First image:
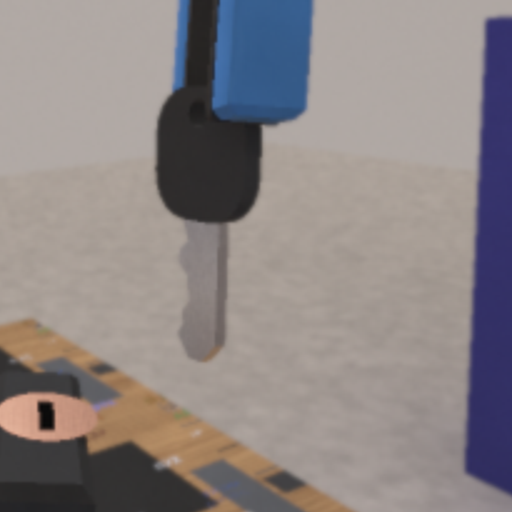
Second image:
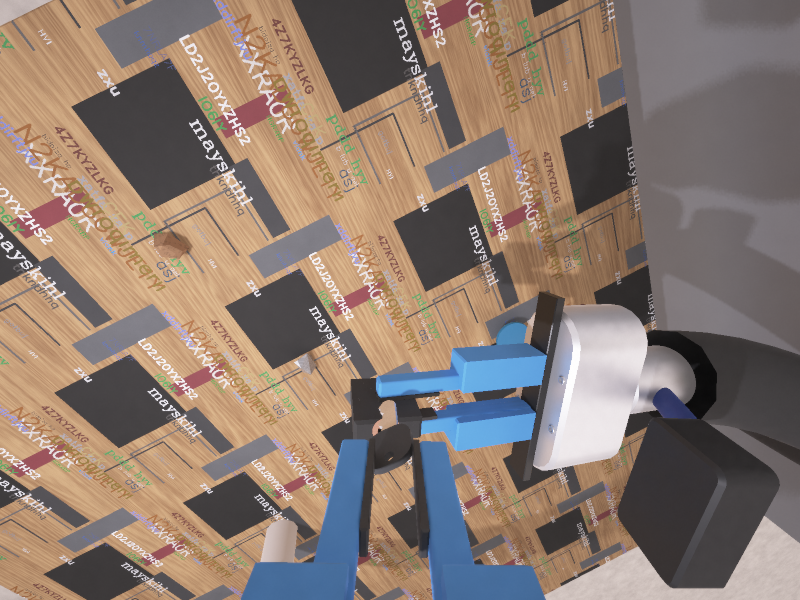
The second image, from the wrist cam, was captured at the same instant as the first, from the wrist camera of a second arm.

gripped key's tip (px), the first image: (199, 359)
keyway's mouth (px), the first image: (46, 415)
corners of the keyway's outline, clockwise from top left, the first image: (37, 401), (53, 401), (55, 431), (38, 430)
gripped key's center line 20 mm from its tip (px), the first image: (203, 218)
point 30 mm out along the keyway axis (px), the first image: (55, 204)
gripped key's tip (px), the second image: (386, 402)
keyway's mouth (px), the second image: (386, 429)
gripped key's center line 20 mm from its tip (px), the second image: (388, 431)
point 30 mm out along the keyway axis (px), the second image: (396, 476)
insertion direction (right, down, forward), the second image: [-0.18, -0.27, 0.95]
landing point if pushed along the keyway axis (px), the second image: (384, 392)
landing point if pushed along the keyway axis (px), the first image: (195, 414)

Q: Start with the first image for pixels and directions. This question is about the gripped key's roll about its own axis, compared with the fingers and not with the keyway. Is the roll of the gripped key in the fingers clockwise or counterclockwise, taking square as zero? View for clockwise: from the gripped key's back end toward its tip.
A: counterclockwise

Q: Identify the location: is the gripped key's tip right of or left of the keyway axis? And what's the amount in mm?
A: right, 20.8 mm

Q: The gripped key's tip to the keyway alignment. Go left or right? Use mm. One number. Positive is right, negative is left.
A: -20.8

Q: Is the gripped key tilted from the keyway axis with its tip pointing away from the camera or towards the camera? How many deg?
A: towards, 5°

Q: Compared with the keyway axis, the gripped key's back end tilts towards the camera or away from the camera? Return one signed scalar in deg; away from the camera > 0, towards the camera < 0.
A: 5

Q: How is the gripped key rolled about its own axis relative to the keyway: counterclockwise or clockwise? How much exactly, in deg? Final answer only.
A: counterclockwise, 28°

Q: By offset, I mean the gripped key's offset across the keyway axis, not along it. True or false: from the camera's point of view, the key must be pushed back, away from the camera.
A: False

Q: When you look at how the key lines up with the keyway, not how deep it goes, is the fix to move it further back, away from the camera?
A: No

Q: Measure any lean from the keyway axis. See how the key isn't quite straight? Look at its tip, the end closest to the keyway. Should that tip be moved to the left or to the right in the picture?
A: Left

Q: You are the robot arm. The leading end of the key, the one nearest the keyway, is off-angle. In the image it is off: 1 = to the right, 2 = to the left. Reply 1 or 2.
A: 1
